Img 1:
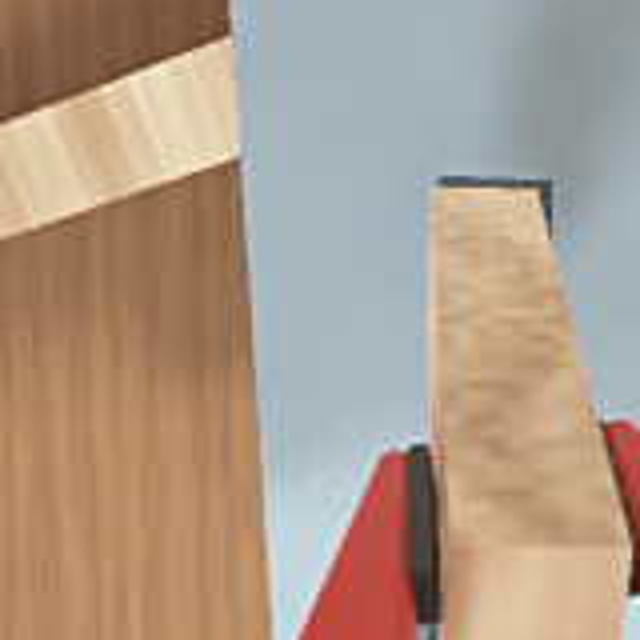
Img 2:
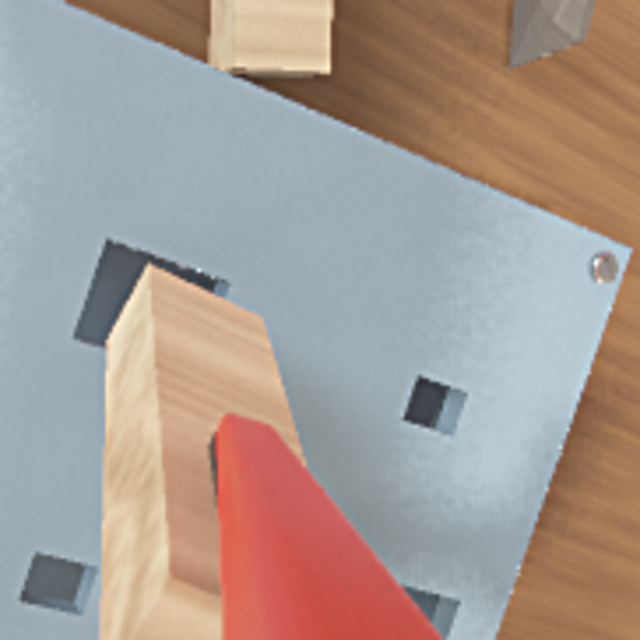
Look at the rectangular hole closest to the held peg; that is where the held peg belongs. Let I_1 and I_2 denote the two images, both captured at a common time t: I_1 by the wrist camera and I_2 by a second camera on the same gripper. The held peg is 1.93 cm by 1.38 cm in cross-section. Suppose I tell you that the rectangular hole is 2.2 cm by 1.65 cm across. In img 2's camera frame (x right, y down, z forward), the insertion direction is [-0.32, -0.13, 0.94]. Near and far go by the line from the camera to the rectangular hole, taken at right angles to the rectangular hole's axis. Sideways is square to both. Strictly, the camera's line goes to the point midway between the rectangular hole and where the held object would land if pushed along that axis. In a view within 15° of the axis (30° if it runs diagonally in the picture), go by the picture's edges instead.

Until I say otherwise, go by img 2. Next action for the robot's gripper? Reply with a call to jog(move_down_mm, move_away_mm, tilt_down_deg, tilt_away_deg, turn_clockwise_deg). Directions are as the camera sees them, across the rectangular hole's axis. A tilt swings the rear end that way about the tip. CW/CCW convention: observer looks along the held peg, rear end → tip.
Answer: jog(-0.8, -2.5, -20, 8, -5)
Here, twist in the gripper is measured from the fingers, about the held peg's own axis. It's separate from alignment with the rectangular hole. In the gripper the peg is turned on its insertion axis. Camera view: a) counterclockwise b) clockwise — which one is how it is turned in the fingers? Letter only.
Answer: b
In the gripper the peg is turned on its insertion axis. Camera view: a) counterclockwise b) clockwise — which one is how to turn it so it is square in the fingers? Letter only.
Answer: a
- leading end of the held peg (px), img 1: (480, 256)
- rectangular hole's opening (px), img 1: (495, 254)
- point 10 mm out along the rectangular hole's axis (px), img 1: (473, 273)
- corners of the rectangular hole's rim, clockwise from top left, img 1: (437, 175), (551, 180), (552, 332), (441, 323)
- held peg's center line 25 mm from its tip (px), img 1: (492, 344)
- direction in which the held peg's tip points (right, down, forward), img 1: [-0.06, -0.40, 0.91]
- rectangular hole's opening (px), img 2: (152, 310)
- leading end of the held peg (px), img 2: (184, 329)
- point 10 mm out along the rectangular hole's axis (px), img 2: (172, 318)
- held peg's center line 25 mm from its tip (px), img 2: (195, 407)
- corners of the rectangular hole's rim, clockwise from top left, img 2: (106, 237), (230, 282), (197, 379), (71, 339)
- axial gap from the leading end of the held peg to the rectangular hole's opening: 9.9 mm
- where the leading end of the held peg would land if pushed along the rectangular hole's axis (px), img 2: (164, 320)
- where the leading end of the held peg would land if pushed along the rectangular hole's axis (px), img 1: (501, 237)
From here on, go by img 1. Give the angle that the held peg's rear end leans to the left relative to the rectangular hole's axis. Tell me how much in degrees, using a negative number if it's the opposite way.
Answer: -20
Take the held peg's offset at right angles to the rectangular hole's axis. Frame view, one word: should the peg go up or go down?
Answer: down
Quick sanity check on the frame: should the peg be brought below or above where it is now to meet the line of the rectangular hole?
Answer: Below
